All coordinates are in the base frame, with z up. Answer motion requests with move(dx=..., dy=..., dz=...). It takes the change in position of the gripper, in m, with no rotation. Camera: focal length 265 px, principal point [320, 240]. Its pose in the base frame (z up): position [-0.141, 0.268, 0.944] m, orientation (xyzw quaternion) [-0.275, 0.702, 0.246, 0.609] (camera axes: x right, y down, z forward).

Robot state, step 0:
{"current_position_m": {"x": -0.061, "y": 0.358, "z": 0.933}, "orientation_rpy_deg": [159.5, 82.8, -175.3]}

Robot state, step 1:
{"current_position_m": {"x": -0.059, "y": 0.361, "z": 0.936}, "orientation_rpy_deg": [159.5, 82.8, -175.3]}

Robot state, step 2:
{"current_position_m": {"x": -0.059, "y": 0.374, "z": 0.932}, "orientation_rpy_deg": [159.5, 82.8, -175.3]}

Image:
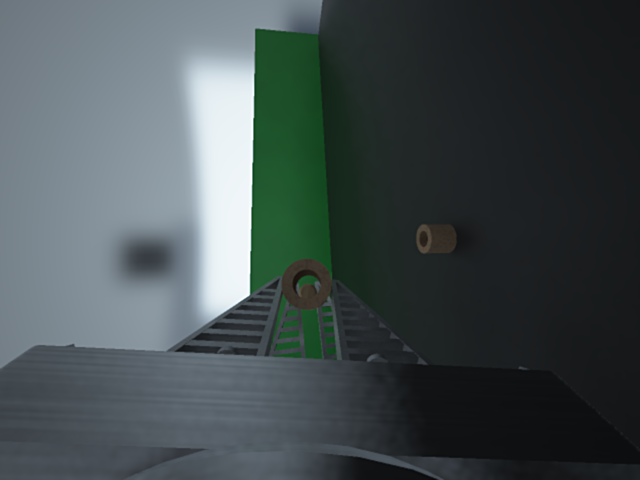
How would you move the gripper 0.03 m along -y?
move(dx=0.000, dy=-0.030, dz=0.000)
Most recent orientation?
[159.5, 82.8, -175.3]
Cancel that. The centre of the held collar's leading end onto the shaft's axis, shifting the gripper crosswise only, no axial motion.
move(dx=-0.001, dy=0.001, dz=0.000)
